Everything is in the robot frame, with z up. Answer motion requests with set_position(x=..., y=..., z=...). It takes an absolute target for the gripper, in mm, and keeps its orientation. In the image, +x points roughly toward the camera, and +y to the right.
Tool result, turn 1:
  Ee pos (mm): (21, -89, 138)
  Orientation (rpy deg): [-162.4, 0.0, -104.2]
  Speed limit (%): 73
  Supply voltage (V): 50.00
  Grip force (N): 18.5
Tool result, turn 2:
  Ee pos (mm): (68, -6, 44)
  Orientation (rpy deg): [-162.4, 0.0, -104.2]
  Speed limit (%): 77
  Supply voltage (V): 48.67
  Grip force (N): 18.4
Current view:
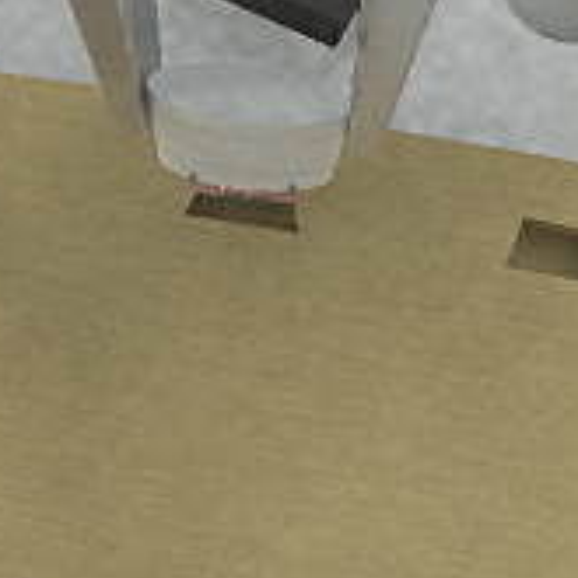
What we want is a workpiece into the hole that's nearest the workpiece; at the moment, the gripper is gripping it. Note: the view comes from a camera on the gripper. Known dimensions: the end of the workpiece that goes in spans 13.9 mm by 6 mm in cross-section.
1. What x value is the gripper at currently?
68
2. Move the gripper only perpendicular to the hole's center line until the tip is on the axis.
set_position(x=70, y=-6, z=44)
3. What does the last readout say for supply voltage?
48.67 V
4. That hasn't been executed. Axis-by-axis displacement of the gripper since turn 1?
(47, 83, -94)
